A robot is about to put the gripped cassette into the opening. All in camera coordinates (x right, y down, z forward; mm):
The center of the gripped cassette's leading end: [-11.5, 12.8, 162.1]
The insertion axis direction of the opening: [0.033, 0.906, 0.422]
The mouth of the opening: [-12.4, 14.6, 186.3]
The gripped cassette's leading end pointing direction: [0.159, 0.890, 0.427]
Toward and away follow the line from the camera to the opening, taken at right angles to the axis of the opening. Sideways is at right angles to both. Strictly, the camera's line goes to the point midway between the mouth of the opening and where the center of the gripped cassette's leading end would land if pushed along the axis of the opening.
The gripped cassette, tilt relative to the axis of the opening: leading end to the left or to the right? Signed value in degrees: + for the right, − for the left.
7

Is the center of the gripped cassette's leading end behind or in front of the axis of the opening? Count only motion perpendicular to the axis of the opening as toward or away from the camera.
in front

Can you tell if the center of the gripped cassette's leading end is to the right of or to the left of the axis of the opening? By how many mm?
1 mm left
